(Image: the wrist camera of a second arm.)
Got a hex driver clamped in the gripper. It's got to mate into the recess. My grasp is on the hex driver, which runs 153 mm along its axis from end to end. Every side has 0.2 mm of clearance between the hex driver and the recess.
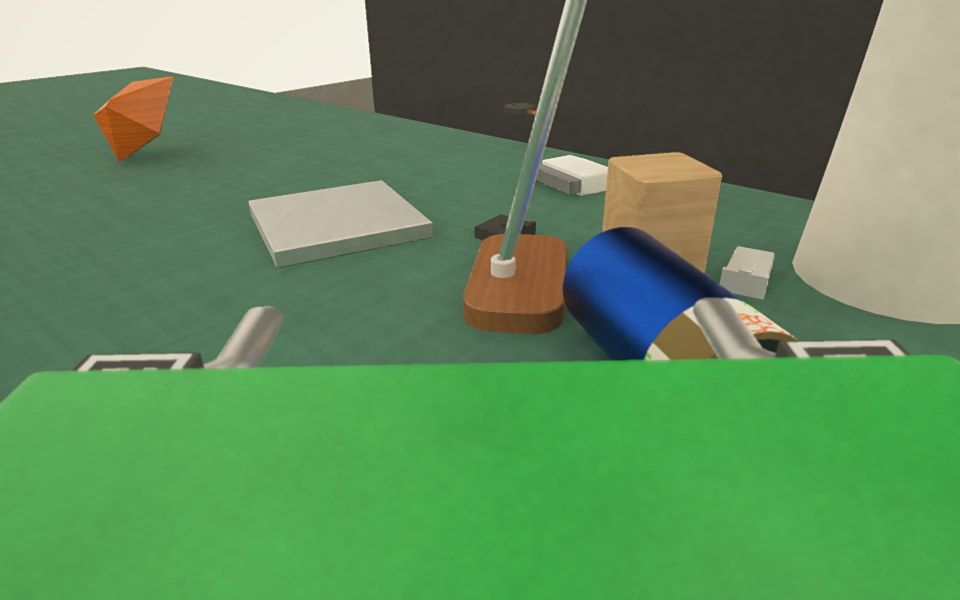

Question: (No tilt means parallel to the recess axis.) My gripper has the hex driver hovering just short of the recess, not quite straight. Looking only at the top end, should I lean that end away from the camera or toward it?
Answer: Away from the camera.
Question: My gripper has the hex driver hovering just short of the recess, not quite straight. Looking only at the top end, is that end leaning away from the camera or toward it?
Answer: Toward the camera.
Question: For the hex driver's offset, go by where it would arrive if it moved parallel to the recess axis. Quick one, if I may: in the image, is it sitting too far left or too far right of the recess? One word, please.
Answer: right
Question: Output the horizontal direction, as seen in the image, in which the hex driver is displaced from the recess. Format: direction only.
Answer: right
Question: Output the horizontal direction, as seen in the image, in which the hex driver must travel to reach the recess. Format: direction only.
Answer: left
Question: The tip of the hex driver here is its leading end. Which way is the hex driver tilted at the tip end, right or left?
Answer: Left
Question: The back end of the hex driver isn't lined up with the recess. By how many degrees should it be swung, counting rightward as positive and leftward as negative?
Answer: -11.9°
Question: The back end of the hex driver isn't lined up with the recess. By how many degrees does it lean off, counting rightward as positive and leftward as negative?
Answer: +11.9°
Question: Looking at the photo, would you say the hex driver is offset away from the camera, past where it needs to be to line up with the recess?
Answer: No
